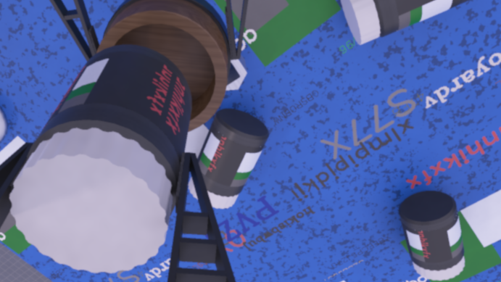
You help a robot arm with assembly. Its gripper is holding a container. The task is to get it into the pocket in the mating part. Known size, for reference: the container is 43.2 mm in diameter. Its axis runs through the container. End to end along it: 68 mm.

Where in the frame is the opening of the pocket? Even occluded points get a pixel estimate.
(160, 79)
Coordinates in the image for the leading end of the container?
(135, 98)
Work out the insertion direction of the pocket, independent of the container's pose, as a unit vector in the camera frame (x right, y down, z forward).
[0.06, -0.61, 0.79]
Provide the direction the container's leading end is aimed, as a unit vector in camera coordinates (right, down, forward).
[0.07, -0.61, 0.79]
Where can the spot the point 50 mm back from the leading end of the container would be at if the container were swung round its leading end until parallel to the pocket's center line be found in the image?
(107, 177)
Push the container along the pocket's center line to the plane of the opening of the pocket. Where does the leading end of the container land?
(142, 77)
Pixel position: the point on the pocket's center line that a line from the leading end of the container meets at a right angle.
(154, 100)
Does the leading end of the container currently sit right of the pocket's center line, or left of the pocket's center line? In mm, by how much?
Left, 7.1 mm
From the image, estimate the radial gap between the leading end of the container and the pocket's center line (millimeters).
7.4 mm
